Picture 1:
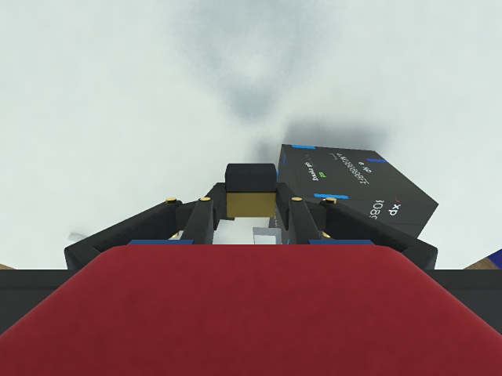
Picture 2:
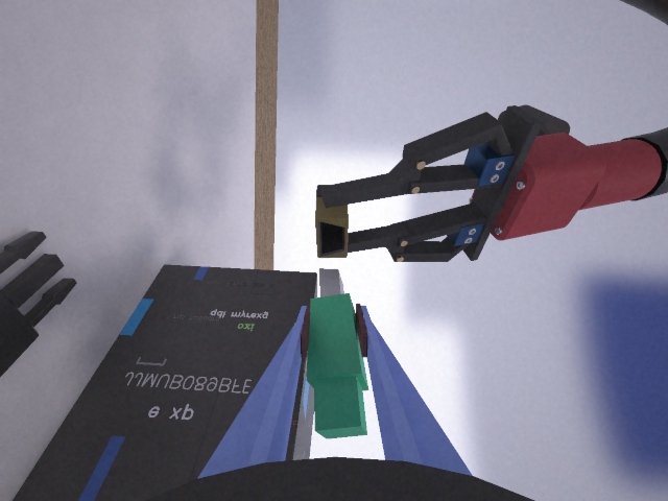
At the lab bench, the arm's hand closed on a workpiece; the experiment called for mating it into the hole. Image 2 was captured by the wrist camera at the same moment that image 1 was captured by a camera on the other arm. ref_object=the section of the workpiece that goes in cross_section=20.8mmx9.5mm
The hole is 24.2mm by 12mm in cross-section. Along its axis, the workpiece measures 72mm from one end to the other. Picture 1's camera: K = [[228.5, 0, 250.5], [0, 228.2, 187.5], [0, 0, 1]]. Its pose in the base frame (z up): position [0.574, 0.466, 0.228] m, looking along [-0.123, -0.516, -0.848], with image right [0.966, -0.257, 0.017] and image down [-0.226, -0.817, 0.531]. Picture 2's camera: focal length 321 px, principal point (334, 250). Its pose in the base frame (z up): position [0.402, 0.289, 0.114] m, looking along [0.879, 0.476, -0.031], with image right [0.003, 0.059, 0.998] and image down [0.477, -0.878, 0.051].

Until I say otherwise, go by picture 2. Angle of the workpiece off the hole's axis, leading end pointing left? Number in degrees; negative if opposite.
3
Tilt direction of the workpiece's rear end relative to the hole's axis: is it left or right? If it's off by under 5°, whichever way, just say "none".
none
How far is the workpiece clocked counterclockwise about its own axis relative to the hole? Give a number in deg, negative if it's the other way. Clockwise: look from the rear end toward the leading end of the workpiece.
11
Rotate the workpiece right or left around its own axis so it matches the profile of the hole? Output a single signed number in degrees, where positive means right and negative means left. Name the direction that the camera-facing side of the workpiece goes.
11
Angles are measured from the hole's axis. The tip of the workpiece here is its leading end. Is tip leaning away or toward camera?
toward
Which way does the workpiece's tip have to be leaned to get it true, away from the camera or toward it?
Away
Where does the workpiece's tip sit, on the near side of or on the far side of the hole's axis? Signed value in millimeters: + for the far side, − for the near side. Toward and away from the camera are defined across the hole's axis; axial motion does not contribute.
10.2
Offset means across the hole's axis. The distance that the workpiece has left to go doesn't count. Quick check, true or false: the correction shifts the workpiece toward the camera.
True
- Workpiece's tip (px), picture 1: (265, 231)
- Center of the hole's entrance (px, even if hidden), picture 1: (250, 210)
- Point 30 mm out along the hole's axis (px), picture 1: (250, 244)
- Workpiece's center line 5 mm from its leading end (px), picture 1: (266, 237)
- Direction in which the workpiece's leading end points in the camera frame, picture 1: [-0.09, -0.90, -0.43]
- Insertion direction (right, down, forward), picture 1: [0.00, -0.88, -0.47]
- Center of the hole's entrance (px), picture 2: (332, 239)
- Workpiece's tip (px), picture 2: (332, 277)
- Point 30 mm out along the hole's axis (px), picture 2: (332, 284)
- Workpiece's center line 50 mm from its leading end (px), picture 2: (338, 374)
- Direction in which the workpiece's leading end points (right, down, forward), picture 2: [-0.06, -0.78, 0.62]
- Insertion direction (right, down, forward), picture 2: [-0.01, -0.73, 0.69]
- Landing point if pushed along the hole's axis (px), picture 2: (332, 252)
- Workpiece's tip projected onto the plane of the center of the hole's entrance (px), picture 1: (266, 210)
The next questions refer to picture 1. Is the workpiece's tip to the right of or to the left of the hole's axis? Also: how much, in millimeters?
Right, 10.2 mm
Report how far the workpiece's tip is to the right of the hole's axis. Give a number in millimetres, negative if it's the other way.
10.2
